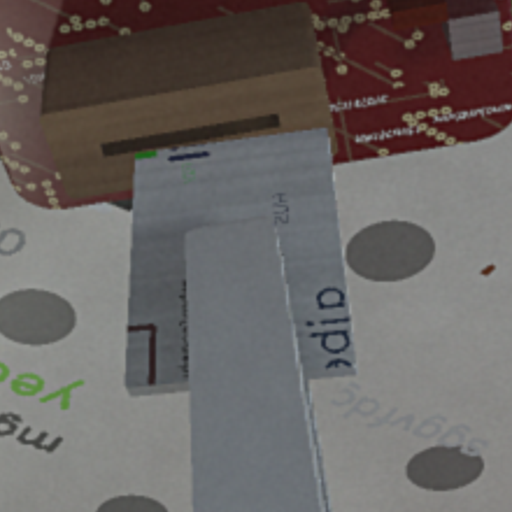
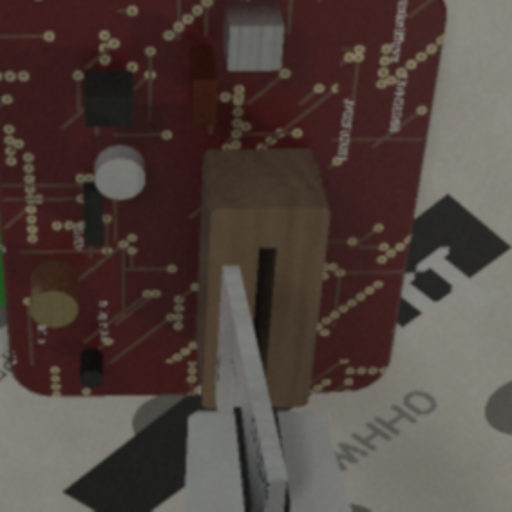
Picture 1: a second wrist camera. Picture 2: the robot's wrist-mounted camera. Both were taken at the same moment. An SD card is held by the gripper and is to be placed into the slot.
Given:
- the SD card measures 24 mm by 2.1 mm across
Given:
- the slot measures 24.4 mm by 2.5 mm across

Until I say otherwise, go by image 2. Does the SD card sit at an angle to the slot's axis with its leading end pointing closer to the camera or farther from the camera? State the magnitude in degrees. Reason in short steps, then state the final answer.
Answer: Leading end at [226, 331]
20 mm back along its center line: [251, 457]
If it were straight, that would be at [241, 452]
The difference has a component of 6.9 px farther from the camera
At about 5.77 px/mm, that's 6.9 / 5.77 = 1.2 mm
Its rear end leans asin(1.2 / 20) = 3° that way, so its leading end points closer to the camera
Answer: 3 degrees closer
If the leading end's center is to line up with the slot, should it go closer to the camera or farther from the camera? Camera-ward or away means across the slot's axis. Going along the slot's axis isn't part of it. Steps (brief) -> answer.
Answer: Image 2: leading end at [226, 331], slot at [262, 314]
Image 1: leading end at [231, 145], slot at [189, 135]
Let g be the gap along the axis, d the offset away from image 2's camera, and s the offset to the right in image 2
s ≈ -5.3 mm
In image 2 it looks 1.5 mm out along the axis: 0.69 g + 0.72 d + 0.02 s = 1.5
In image 1 it looks 5.1 mm across the axis (right is positive): -0.94 d + 0.33 s = 5.1
Solving: g = 9.9 mm, d = -7.3 mm
Answer: farther
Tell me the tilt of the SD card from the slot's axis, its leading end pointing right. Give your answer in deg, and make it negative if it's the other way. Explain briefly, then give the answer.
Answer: Leading end at [226, 331]
20 mm back along its center line: [251, 457]
If it were straight, that would be at [241, 452]
The difference has a component of 8.9 px right
At about 8.47 px/mm, that's 8.9 / 8.47 = 1.1 mm
Its rear end leans asin(1.1 / 20) = 3° that way, so its leading end points left
Answer: -3
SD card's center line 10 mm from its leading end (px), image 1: [233, 209]
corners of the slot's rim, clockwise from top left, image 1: [99, 143], [277, 113], [281, 126], [104, 157]
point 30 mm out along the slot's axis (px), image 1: [199, 321]
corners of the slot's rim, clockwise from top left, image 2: [259, 247], [277, 247], [265, 375], [249, 375]
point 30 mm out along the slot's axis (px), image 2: [292, 487]
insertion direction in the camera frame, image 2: [-0.02, -0.52, 0.85]
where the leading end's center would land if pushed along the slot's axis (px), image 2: [219, 281]
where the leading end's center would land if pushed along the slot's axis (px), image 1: [226, 91]
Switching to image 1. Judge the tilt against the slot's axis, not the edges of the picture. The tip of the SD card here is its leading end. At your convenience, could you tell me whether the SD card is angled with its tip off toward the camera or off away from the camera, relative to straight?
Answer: Toward
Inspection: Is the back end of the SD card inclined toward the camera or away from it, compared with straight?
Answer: The back end is inclined 4° away from the camera.
